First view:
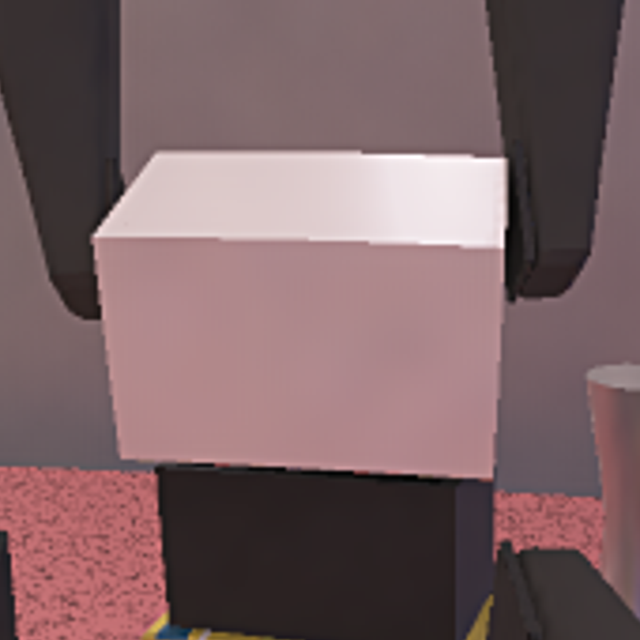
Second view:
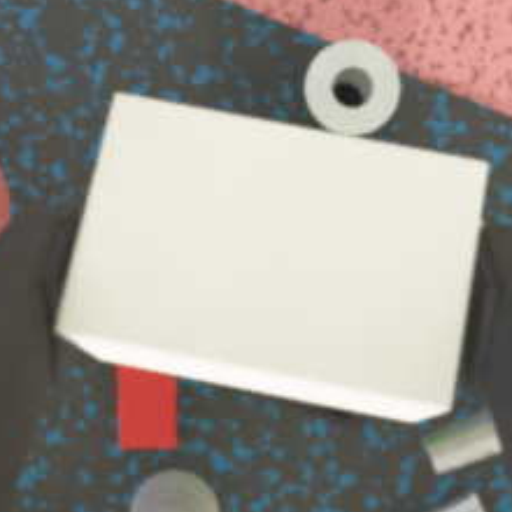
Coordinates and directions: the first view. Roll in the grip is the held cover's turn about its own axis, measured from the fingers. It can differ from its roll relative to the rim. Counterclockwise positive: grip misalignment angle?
-10°
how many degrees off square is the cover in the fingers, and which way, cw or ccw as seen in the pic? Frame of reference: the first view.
10° cw
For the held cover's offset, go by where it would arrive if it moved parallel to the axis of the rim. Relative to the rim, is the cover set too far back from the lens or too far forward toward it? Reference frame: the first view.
Too far forward toward the lens, 3.6 mm.
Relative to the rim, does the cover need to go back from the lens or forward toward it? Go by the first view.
Back from the lens, 3.6 mm.
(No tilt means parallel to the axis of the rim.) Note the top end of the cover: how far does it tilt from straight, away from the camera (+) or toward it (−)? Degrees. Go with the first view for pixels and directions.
-15°
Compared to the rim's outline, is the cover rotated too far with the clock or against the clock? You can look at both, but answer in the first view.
against
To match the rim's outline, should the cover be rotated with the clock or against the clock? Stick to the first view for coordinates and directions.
with
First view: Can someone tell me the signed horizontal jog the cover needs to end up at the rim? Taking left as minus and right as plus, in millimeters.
+1.0 mm
